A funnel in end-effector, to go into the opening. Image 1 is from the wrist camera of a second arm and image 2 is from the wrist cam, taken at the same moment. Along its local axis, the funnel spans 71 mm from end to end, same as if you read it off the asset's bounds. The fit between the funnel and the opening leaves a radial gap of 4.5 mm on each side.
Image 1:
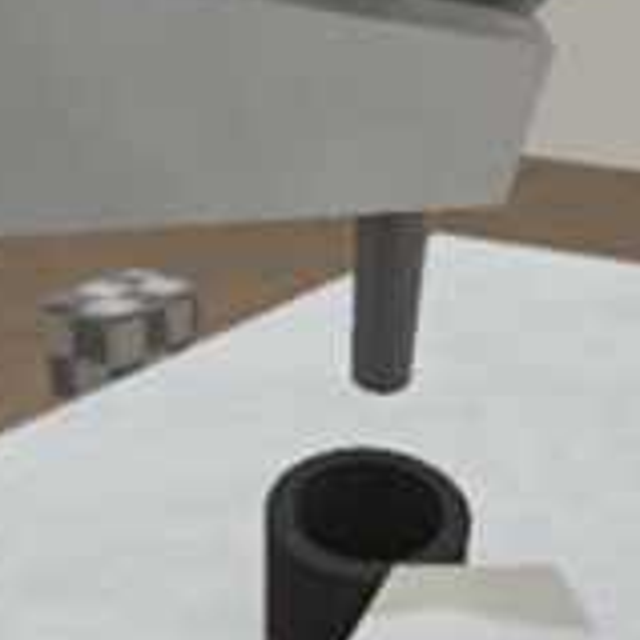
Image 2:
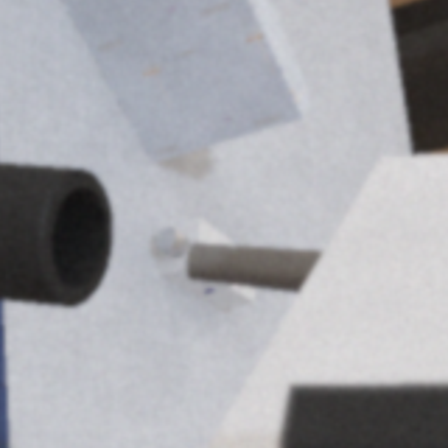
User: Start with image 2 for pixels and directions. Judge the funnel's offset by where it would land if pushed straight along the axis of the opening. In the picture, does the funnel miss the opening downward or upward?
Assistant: It misses downward in the picture.
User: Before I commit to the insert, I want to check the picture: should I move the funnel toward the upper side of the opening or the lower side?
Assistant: Move it toward the upper side in the picture.
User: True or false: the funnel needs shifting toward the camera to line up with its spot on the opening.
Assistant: True
